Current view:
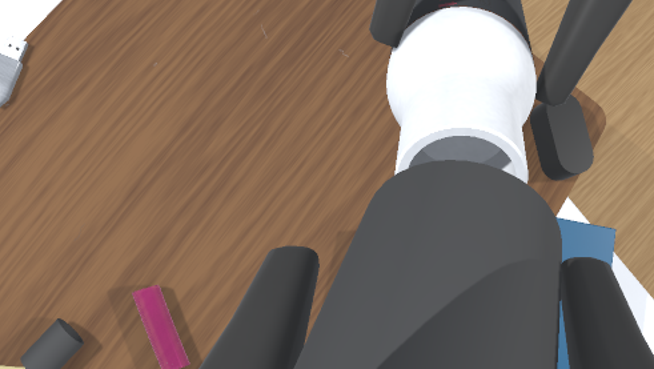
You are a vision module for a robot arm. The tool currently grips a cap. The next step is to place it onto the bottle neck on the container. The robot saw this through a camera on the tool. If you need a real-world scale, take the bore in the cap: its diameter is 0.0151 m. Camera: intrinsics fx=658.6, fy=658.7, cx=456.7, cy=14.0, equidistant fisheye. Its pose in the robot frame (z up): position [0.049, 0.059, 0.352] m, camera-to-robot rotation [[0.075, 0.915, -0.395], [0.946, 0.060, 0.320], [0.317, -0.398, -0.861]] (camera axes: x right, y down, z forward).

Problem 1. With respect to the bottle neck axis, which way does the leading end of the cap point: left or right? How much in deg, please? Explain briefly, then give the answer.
Leading end at (461, 241)
10 mm back along its center line: (443, 320)
If it were straight, that would be at (461, 327)
The difference has a component of 18.5 px left
At about 12.86 px/mm, that's 18.5 / 12.86 = 1.4 mm
Its back end leans asin(1.4 / 10) = 8° that way, so its leading end points right
Answer: 8° right
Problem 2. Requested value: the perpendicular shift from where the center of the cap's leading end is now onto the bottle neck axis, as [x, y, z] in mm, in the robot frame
[0.8, 0.2, -0.9]
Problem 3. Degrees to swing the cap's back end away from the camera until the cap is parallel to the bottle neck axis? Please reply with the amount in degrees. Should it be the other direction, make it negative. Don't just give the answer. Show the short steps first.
If it were straight, the cap would be seen about 44° from end-on
It's seen about 40° from end-on
Its back end leans 44 - 40 = 4° towards the camera, so its leading end points away from the camera
Answer: 4
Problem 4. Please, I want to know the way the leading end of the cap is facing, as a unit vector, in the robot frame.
[-0.66, 0.42, -0.62]
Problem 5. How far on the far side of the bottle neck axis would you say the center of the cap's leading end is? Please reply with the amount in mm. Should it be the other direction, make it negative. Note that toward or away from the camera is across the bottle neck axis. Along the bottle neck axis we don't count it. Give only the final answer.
-1.3
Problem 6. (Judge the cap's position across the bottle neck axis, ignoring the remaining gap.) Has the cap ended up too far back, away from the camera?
No
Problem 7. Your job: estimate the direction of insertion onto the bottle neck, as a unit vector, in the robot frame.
[-0.73, 0.27, -0.62]
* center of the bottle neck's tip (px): (461, 180)
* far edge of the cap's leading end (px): (460, 310)
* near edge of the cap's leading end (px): (462, 158)
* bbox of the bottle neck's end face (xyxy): [394, 125, 528, 228]
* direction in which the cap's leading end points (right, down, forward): [0.15, -0.33, 0.93]
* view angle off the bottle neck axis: 39°
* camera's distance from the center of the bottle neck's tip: 6.9 cm
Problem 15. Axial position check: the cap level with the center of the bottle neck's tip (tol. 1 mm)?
no
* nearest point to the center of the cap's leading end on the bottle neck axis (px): (461, 251)
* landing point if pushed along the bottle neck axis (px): (461, 170)
